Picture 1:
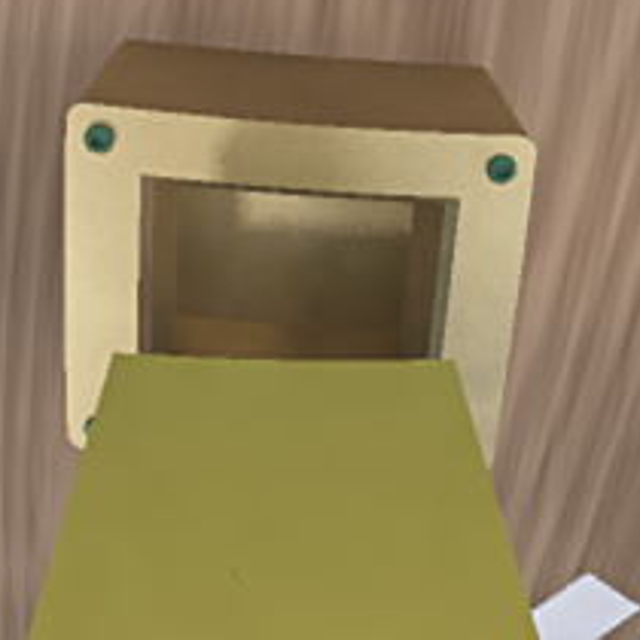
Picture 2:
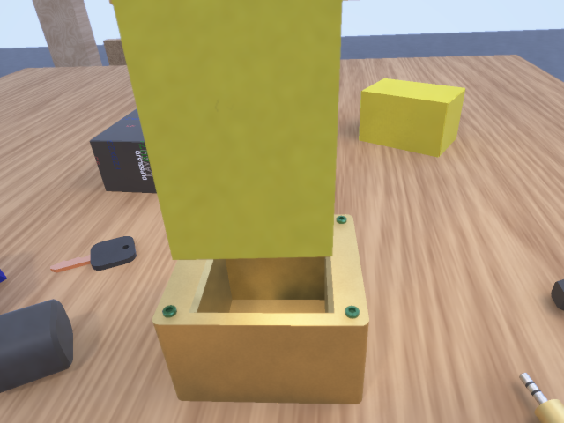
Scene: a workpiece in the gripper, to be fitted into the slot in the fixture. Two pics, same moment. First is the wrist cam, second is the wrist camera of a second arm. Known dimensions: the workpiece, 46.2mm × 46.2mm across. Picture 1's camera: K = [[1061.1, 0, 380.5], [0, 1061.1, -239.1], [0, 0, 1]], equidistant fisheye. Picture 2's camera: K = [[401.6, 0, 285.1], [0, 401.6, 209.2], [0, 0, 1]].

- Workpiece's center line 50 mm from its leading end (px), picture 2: (244, 62)
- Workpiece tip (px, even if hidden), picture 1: (283, 486)
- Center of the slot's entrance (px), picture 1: (291, 326)
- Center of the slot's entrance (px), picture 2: (267, 265)
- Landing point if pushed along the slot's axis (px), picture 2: (264, 284)
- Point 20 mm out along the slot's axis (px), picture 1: (288, 388)
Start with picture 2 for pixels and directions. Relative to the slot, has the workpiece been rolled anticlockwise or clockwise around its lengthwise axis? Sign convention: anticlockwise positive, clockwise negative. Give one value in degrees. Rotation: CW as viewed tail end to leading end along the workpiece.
3
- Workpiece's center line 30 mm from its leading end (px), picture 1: (284, 625)
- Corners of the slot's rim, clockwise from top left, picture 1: (152, 186), (447, 208), (419, 443), (148, 425)
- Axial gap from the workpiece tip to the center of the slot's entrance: 30.8 mm
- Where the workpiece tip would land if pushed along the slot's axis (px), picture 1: (287, 380)
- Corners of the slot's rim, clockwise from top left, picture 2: (220, 231), (324, 230), (328, 308), (195, 308)
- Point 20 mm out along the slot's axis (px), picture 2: (263, 224)
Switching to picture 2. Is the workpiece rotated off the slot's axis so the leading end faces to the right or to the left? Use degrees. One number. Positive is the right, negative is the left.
-1
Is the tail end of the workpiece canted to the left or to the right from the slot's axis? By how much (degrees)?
Right, 1°
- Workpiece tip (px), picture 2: (257, 216)
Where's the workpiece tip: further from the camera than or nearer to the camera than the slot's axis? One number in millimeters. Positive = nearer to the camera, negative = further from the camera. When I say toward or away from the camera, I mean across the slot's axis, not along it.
10.9
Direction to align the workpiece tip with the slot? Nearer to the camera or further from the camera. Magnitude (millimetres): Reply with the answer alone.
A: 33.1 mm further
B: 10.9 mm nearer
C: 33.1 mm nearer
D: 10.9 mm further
D
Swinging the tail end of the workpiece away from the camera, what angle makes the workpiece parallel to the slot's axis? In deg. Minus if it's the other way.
0
